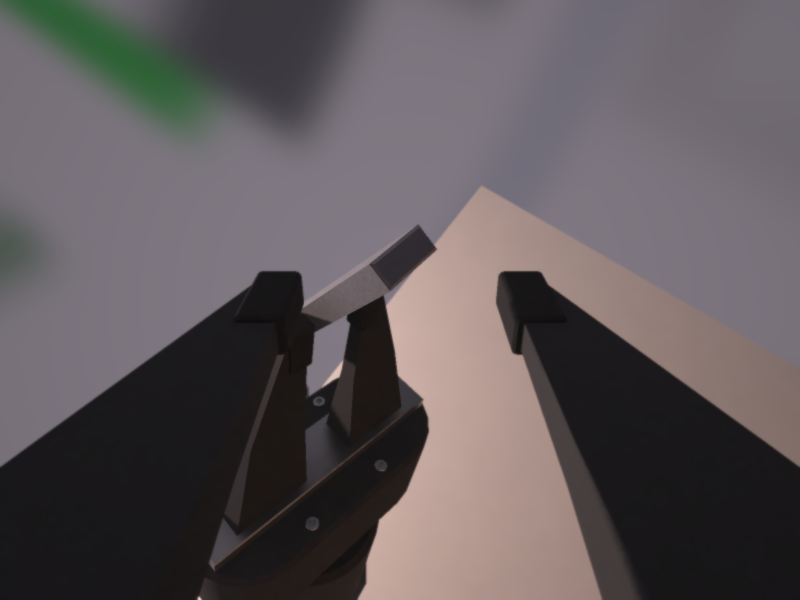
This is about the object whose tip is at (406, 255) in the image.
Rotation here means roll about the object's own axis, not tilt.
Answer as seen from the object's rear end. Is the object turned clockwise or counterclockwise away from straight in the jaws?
clockwise
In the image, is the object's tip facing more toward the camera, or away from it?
toward
